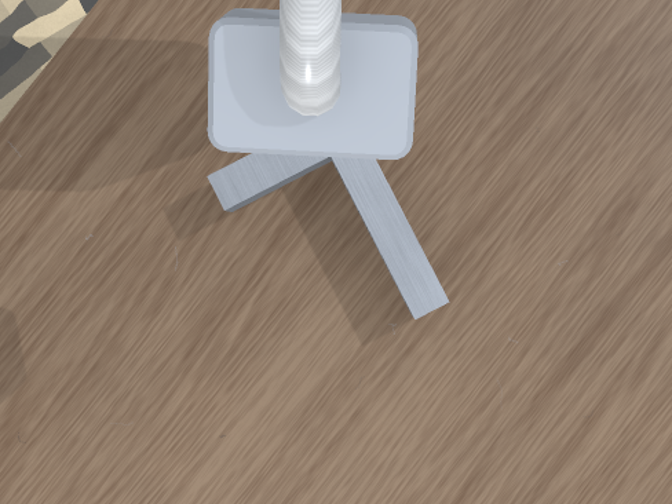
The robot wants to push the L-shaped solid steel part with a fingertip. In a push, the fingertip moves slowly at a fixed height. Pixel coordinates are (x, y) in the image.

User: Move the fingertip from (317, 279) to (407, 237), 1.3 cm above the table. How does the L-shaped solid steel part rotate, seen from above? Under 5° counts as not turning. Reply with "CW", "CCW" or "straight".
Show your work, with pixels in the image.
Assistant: In the image, it goes mostly right.
The center of mass is at (342, 197).
The push's line passes below the center of mass.
Pushing right, below the center of mass, turns it counterclockwise.
Answer: CCW
